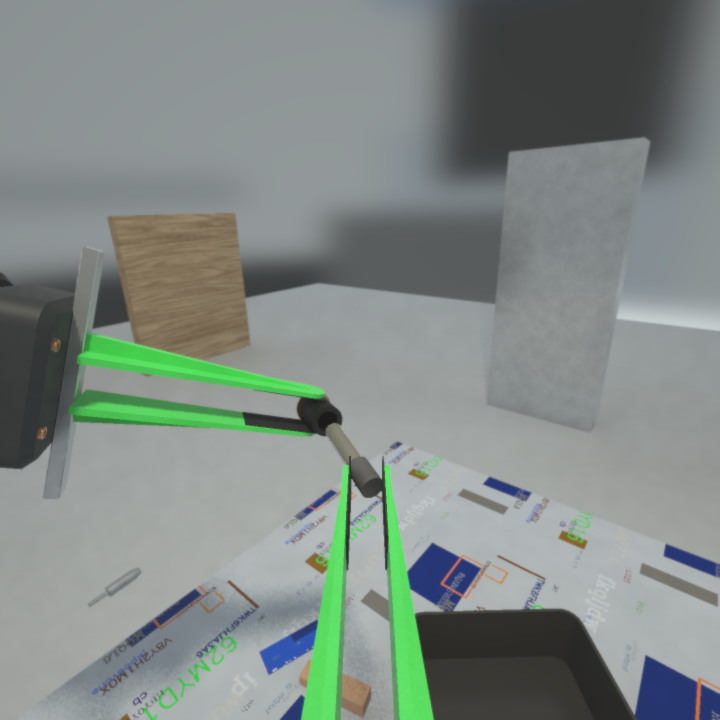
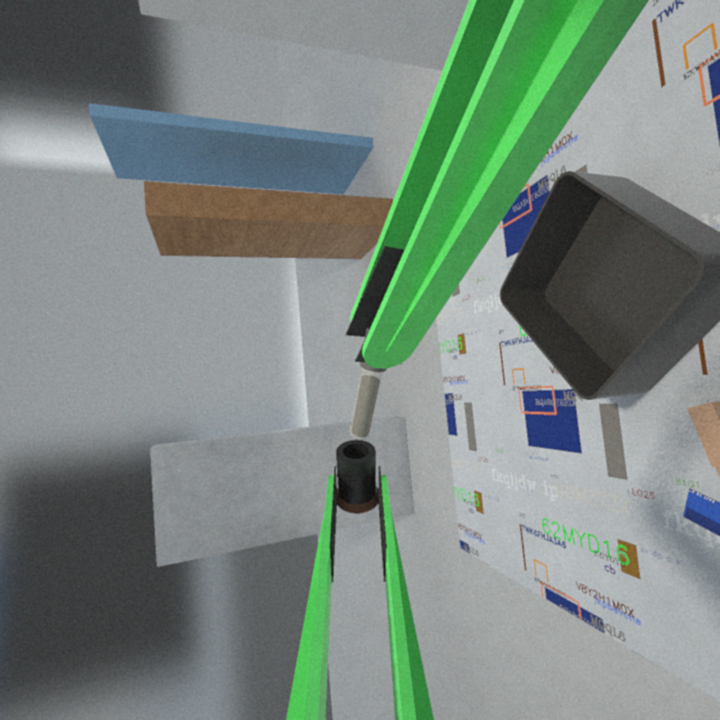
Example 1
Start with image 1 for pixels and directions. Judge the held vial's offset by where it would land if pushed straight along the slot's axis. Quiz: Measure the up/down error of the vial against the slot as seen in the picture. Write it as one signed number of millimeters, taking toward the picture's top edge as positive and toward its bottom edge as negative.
-1.8 mm

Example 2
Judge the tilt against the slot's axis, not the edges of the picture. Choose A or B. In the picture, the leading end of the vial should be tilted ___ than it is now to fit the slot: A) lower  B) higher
A

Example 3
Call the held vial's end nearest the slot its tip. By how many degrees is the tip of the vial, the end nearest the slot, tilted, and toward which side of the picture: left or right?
2° to the left

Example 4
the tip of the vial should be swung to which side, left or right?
right

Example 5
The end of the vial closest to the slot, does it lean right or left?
It leans left.
